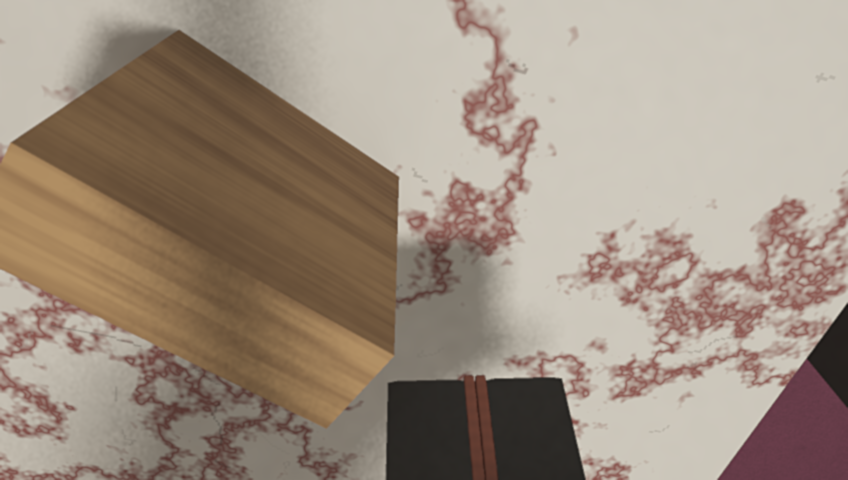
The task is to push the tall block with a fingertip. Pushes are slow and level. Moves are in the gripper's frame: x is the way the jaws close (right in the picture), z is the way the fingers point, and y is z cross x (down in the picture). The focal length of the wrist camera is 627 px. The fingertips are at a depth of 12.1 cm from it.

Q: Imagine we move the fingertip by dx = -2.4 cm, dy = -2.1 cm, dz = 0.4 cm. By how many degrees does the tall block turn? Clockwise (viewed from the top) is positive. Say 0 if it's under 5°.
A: 0

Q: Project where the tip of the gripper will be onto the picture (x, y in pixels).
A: [337, 324]

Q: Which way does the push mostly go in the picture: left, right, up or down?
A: left

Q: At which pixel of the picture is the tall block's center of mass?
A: [243, 202]
